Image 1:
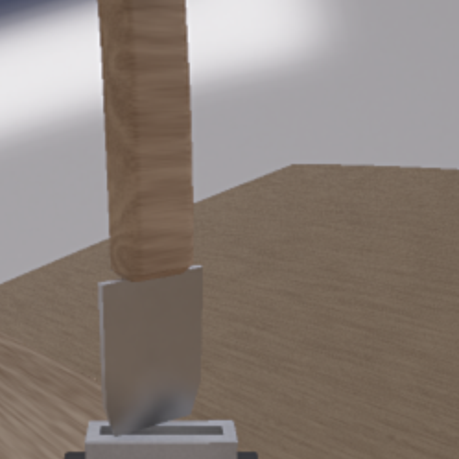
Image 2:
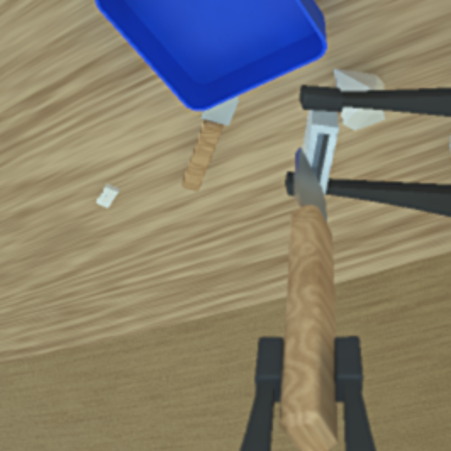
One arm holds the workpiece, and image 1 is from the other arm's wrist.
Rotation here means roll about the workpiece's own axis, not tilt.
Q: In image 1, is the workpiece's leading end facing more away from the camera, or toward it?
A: away
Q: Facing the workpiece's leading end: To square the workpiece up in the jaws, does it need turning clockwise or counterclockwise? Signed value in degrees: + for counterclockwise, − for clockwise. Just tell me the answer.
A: 23
